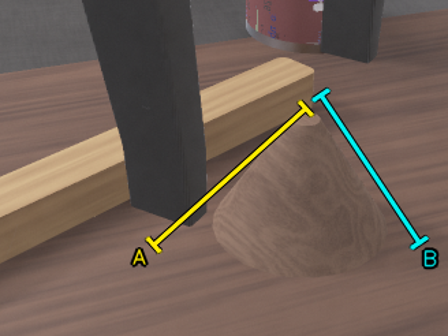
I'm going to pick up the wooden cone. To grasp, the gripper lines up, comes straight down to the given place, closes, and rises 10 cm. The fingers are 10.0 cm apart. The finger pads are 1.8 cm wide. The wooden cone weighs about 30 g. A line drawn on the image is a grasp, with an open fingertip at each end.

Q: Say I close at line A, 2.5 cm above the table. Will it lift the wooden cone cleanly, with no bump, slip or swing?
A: No.
